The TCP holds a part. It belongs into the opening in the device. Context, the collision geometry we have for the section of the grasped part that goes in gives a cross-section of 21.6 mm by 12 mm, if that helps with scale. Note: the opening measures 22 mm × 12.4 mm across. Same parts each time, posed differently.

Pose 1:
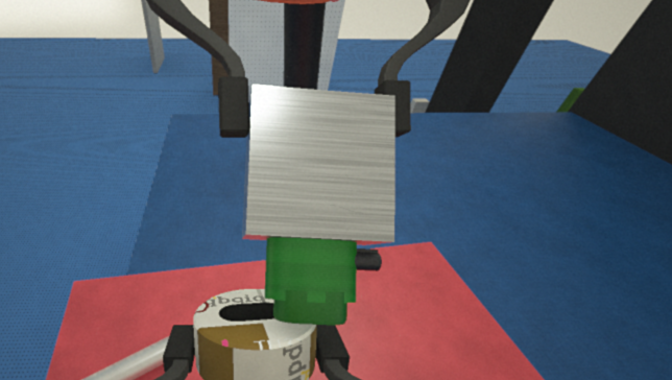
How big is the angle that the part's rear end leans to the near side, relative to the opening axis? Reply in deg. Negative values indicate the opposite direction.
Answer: -18

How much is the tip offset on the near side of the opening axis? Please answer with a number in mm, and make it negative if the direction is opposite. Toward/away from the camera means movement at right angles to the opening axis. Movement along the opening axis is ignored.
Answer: 8.6

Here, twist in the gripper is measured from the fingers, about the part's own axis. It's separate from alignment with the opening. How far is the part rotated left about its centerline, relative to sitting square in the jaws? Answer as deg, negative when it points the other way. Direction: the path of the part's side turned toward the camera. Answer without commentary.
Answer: 3

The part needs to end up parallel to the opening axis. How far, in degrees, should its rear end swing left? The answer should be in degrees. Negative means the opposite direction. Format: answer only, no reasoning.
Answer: 1

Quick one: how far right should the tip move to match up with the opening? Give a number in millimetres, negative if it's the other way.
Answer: -17.9

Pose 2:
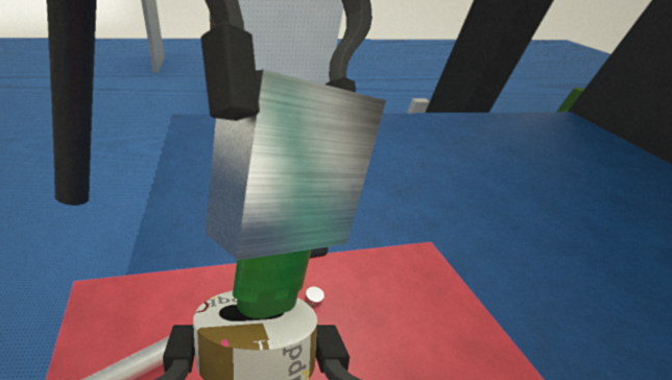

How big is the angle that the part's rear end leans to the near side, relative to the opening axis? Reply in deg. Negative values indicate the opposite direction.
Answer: 7

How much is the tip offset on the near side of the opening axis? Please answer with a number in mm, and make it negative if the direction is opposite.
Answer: -0.8

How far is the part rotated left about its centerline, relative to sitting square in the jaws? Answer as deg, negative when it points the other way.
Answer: 16

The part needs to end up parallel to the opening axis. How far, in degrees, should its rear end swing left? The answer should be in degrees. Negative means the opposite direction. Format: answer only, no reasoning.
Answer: 9

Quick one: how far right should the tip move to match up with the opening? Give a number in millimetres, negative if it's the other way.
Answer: -4.9
